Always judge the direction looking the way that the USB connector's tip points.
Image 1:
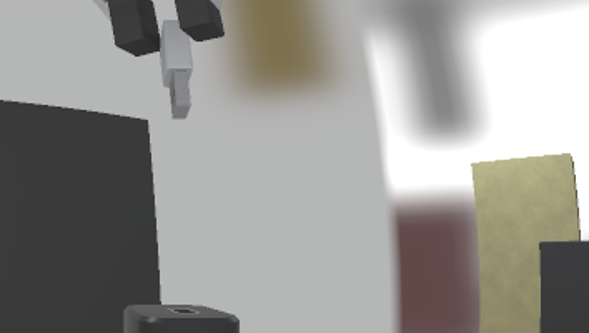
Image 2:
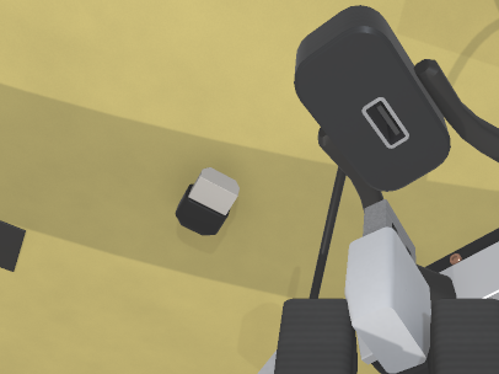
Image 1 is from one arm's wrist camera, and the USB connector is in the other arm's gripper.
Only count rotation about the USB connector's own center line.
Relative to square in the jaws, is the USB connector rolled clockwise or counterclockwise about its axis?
counterclockwise
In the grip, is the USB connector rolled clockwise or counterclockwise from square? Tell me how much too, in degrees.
counterclockwise, 27.4°
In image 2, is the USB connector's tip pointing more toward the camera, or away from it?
away
